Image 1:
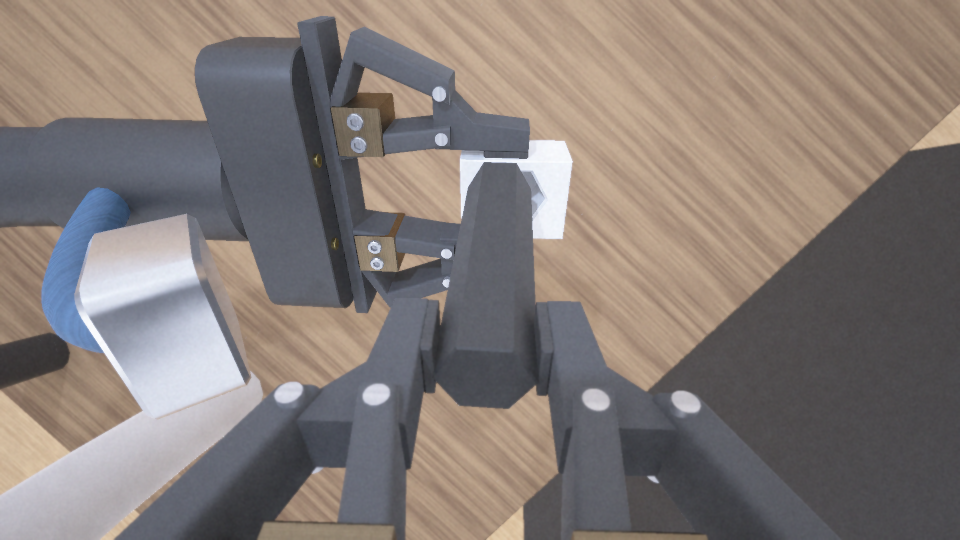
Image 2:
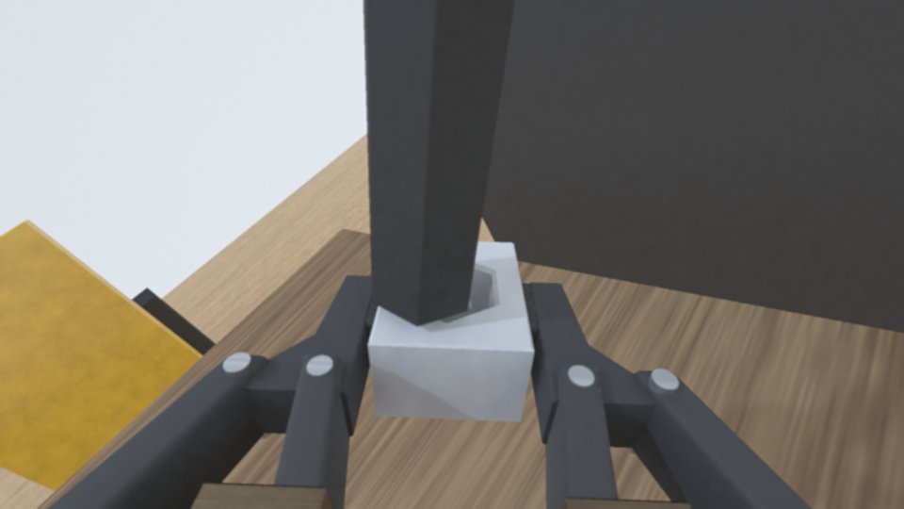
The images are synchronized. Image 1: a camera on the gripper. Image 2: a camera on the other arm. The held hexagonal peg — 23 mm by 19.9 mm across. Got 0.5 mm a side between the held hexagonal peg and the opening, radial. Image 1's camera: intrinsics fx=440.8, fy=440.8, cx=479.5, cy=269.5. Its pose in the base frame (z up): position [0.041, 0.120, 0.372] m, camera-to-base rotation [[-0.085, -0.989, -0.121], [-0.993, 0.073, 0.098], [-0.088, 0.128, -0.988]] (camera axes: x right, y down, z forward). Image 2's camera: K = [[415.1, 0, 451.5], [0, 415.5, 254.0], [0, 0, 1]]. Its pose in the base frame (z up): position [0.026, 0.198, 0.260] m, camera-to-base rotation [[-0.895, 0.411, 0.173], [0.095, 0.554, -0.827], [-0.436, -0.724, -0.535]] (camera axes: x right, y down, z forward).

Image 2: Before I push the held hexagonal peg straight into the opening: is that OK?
No. Tilt the held hexagonal peg's tail end 3.4° left and 2.8° farther from the camera, pivoting on its tip. Move the held hexagonal peg 5.9 mm right and 5.0 mm farther from the camera. Then guide it straight in.
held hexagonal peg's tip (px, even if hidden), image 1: x=499, y=187
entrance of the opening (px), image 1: x=513, y=199
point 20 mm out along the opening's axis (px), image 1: x=515, y=225
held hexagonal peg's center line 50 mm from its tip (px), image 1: x=492, y=273
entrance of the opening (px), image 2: x=448, y=284
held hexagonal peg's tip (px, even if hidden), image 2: x=422, y=290
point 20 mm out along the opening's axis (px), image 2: x=450, y=207
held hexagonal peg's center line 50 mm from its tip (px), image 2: x=438, y=36
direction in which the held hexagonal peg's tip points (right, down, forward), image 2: [-0.09, 0.81, 0.58]
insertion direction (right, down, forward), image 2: [-0.03, 0.84, 0.54]
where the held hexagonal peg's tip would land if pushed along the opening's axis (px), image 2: x=422, y=298
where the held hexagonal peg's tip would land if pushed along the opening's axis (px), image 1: x=499, y=185
